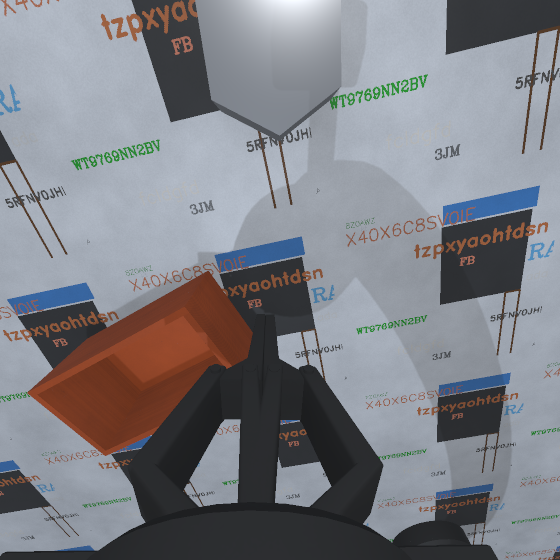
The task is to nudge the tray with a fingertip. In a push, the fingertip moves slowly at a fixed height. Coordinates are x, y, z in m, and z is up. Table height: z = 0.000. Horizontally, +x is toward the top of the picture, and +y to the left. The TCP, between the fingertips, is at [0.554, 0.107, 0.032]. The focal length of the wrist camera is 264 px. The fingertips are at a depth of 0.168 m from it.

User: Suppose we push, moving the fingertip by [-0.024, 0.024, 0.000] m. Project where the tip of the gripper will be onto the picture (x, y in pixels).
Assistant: [230, 361]

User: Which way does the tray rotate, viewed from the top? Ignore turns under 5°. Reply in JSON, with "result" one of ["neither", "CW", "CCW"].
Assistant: {"result": "CW"}

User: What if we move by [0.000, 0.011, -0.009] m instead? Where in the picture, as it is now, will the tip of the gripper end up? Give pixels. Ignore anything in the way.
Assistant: [248, 323]

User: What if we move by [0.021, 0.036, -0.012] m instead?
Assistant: [209, 292]
